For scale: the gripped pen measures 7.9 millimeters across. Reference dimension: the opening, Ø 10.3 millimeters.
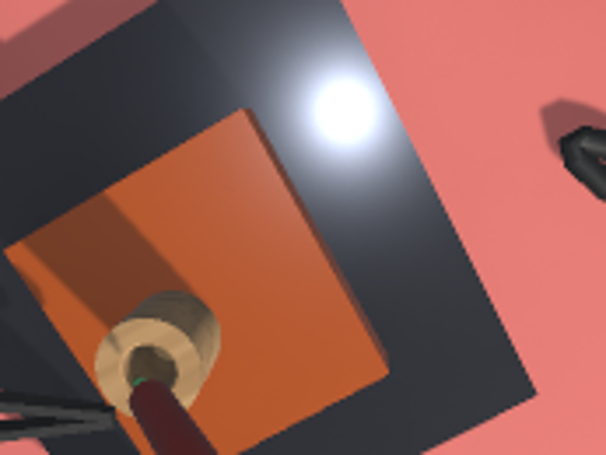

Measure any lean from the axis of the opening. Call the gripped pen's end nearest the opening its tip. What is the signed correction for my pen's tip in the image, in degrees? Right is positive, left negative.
21.9°
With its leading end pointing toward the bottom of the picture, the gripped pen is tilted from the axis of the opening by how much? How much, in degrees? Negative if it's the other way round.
0.0
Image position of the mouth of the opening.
(148, 370)
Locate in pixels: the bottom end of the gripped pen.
(136, 378)
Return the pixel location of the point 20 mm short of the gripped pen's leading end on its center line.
(156, 408)
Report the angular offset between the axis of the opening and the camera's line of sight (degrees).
20.0
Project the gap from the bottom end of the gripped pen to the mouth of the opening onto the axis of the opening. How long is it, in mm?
3 mm
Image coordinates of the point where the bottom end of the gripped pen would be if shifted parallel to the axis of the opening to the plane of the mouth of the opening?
(140, 373)
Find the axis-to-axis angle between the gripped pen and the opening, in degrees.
21.9
